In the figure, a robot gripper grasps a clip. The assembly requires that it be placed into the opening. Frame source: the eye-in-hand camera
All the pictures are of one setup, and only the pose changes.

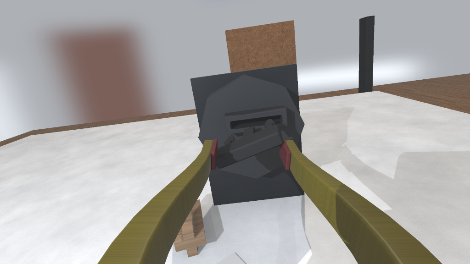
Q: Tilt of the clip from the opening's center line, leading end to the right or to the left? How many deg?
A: right, 5°
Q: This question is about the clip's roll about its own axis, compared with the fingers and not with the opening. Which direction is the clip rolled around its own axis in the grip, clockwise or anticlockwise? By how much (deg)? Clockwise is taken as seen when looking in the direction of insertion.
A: anticlockwise, 25°
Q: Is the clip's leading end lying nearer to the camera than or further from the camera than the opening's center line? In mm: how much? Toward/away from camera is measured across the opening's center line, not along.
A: further, 3 mm
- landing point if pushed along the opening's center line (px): [249, 127]

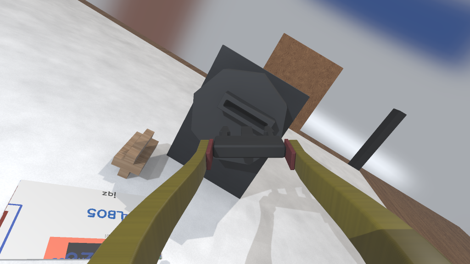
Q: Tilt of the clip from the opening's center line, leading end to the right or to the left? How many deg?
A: left, 9°
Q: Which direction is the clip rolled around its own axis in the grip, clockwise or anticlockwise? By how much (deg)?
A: 0°
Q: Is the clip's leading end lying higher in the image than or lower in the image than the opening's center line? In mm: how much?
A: lower, 6 mm
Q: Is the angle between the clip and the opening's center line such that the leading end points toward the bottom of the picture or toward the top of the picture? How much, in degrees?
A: up, 3°
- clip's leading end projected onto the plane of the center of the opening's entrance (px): [249, 122]

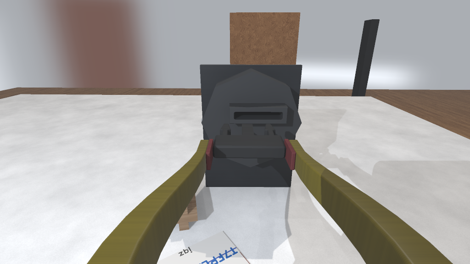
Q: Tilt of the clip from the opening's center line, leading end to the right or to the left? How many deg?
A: right, 1°
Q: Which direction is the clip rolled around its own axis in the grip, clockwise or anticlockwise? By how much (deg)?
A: 0°
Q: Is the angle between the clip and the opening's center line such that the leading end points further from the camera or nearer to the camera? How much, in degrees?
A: nearer, 2°
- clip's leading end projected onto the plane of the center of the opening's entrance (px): [246, 118]

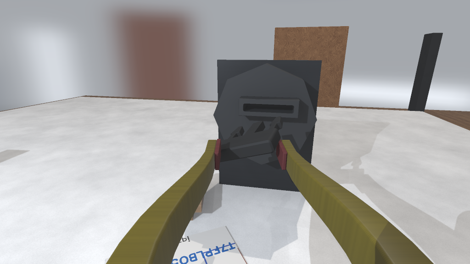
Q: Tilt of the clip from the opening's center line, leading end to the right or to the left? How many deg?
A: right, 12°
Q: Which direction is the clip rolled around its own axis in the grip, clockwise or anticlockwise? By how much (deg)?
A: anticlockwise, 25°
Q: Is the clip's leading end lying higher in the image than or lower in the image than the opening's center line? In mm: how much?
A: lower, 8 mm
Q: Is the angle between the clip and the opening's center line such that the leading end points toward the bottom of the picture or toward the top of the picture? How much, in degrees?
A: up, 10°
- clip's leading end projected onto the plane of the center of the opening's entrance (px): [262, 117]

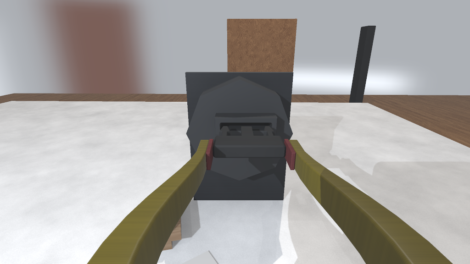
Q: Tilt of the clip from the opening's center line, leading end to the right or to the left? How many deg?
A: 0°
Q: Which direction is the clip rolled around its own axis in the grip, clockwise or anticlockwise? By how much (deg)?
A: 0°
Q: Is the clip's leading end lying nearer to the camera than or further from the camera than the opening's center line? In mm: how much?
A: 0 mm
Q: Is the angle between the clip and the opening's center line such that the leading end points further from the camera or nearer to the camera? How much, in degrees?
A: 0°
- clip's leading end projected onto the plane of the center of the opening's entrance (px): [245, 126]

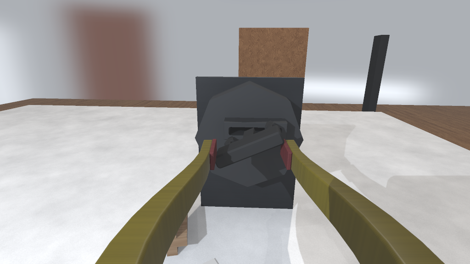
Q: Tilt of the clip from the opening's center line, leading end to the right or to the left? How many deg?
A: right, 3°
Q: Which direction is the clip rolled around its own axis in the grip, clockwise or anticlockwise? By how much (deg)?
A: anticlockwise, 24°
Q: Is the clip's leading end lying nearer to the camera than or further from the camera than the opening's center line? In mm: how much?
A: nearer, 1 mm
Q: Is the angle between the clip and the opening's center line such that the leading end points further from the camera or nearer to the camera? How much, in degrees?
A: further, 2°
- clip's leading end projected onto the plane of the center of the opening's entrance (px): [250, 131]

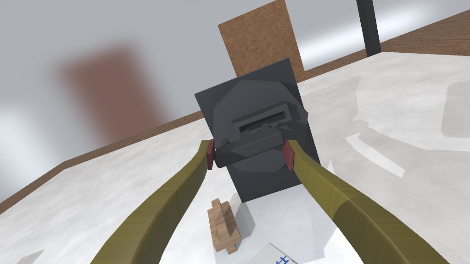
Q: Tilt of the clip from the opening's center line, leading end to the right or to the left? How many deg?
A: left, 3°
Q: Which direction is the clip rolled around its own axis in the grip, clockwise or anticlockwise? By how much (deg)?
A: anticlockwise, 21°
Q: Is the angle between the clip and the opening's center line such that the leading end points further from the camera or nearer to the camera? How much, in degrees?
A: further, 6°
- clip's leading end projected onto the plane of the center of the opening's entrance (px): [244, 125]

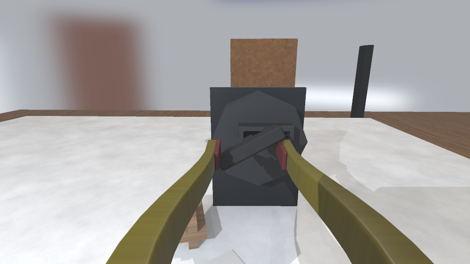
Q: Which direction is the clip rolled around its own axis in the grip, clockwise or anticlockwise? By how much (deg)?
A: anticlockwise, 28°
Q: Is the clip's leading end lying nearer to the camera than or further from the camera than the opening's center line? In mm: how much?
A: nearer, 9 mm
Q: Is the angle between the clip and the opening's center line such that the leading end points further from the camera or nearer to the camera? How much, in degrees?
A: further, 9°
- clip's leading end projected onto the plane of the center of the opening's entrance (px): [246, 130]
